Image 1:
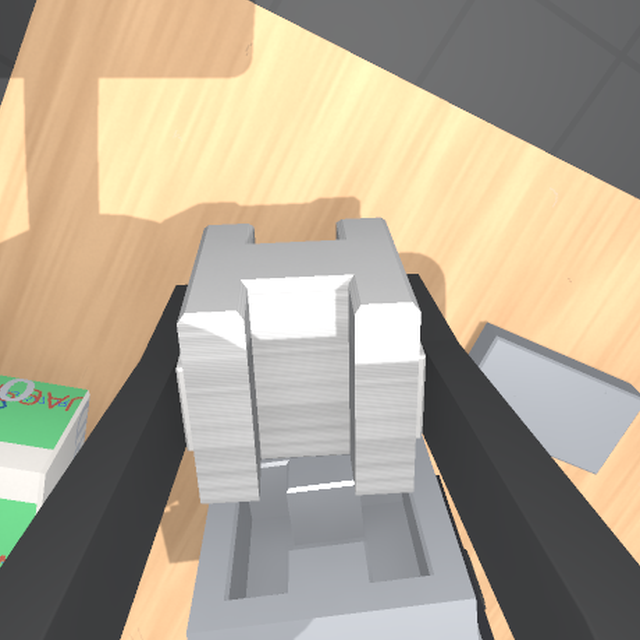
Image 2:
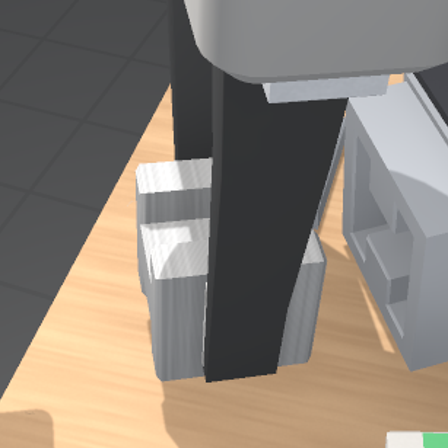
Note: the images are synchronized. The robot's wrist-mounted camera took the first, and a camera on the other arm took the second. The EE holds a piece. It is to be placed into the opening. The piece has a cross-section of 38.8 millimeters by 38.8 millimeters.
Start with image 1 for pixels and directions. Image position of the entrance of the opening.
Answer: (323, 513)
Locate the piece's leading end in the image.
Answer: (304, 431)
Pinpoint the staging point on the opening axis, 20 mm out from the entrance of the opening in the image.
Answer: (312, 435)
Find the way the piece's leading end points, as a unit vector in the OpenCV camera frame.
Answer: [0.03, 0.92, 0.40]
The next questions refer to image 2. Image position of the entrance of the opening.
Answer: (378, 234)
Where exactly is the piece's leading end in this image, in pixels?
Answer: (301, 257)
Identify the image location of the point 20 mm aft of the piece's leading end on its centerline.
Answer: (225, 265)
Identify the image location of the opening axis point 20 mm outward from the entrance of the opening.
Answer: (306, 253)
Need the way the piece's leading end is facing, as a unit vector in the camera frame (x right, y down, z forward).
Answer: [0.97, -0.10, 0.21]
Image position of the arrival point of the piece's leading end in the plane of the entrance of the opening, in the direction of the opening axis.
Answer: (380, 237)
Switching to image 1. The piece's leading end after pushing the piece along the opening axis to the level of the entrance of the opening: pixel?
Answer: (317, 516)
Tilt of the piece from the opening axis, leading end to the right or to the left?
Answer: left
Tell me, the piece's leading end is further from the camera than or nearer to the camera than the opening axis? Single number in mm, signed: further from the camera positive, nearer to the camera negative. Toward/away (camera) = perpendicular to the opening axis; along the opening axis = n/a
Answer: -0.7
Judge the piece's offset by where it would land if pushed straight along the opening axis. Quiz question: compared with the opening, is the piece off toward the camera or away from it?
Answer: Toward it
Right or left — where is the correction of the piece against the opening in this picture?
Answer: Right
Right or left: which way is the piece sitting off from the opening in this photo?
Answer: left
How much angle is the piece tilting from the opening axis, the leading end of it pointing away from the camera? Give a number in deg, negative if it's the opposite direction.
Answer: 7
